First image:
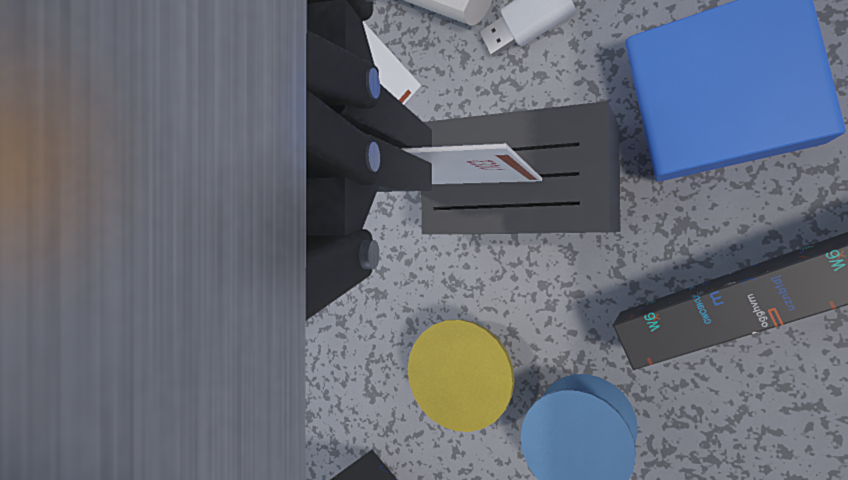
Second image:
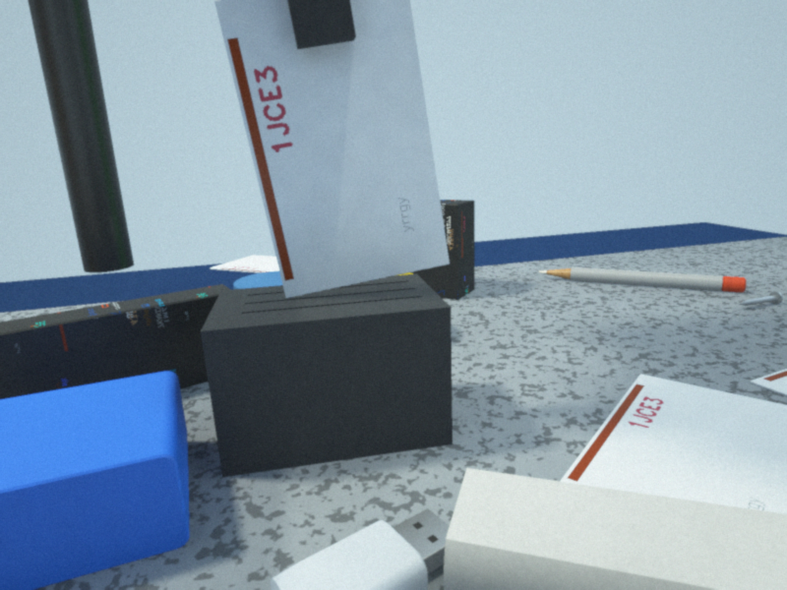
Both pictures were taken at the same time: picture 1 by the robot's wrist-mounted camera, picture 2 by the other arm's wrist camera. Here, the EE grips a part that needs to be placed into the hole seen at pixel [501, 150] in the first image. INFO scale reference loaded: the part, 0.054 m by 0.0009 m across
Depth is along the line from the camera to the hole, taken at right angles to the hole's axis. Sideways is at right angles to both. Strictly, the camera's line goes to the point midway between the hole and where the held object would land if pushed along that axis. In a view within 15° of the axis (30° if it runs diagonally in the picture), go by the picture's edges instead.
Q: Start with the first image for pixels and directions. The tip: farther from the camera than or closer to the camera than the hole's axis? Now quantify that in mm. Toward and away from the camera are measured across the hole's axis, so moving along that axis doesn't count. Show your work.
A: The first image: tip at [466, 181], hole at [501, 150]
The second image: tip at [369, 280], hole at [334, 304]
Let g be the gap along the axis, d the offset away from the first image's camera, and s the offset downward in the first image
s ≈ 14.9 mm
In the first image it looks 6.0 mm out along the axis: 0.32 g + 0.94 d - 0.11 s = 6.0
In the second image it looks 6.8 mm out along the axis: 0.96 g - 0.1 d + 0.26 s = 6.8
Solving: g = 3.8 mm, d = 6.8 mm
Final answer: Farther, 6.8 mm
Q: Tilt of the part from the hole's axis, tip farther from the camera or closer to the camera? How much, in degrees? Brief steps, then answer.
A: If it were straight, the part would be seen about 21° from end-on
It's seen about 13° from end-on
Its rear end leans 21 - 13 = 8° closer to the camera, so its tip points farther from the camera
Final answer: Farther, 8°
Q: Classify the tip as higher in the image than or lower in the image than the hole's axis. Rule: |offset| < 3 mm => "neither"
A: Lower
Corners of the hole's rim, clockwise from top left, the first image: [435, 154], [576, 142], [576, 146], [435, 157]
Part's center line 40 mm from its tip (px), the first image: [436, 171]
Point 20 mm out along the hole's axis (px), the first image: [484, 141]
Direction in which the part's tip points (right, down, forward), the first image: [0.30, -0.03, 0.95]
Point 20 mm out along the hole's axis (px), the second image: [329, 238]
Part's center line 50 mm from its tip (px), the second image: [338, 120]
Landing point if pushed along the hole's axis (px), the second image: [369, 291]
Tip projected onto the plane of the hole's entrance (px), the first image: [469, 182]
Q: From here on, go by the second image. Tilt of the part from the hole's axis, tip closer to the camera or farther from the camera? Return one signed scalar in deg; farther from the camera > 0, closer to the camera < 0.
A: -1
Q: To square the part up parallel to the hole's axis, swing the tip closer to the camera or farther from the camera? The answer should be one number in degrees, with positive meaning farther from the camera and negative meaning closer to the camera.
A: 1
